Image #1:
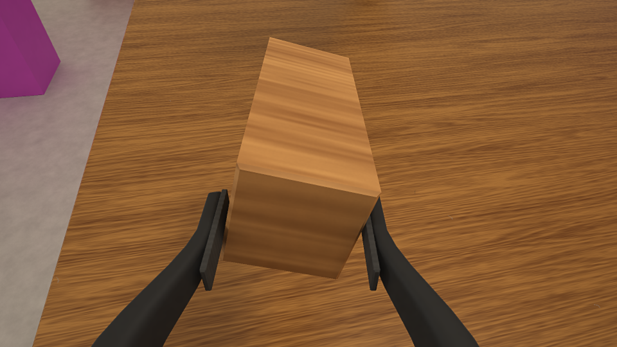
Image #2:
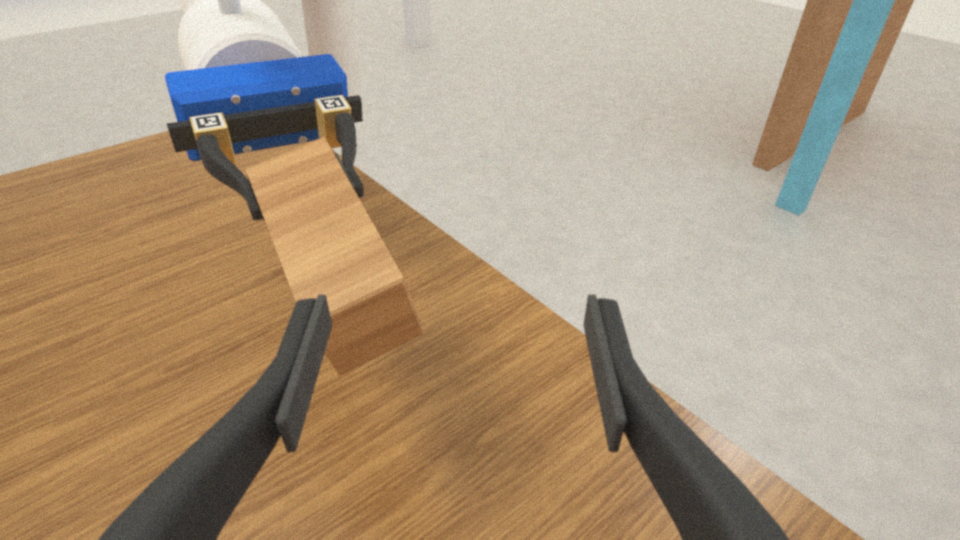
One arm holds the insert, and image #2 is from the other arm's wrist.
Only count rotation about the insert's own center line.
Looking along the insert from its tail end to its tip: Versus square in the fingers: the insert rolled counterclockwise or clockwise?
clockwise
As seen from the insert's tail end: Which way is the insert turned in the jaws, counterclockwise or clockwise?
clockwise
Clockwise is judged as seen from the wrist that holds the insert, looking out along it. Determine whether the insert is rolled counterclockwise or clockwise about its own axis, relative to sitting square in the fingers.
clockwise
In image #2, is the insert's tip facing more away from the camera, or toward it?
toward
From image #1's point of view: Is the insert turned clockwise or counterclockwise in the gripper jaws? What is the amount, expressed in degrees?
15 degrees clockwise
